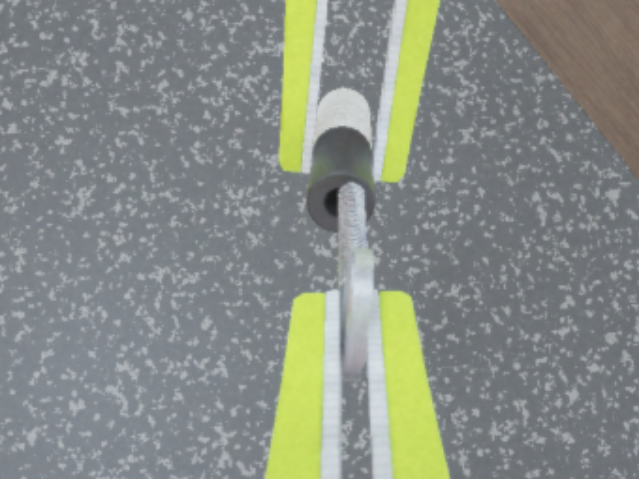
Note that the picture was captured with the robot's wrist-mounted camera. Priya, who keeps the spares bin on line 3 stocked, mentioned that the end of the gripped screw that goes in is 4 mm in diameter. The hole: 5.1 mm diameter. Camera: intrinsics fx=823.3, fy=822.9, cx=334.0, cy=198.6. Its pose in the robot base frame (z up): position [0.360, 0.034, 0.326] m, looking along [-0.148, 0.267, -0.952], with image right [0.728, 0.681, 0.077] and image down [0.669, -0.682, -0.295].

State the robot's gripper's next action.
Shift the gripped screw 1.6 mm left and 1.8 mm away from the camera. Then slide it straight in.
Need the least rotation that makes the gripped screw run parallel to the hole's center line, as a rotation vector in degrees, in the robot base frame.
[0, -1, -1]
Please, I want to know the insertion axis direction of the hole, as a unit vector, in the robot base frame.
[-0.40, 0.54, -0.74]
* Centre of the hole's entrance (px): [340, 203]
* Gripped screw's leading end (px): [351, 193]
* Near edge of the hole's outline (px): [340, 188]
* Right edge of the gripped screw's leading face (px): [363, 194]
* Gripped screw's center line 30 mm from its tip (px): [354, 298]
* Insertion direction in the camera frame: [0.02, -0.42, 0.91]
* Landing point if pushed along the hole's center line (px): [351, 193]
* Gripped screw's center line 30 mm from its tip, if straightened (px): [350, 296]
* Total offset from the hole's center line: 2.4 mm
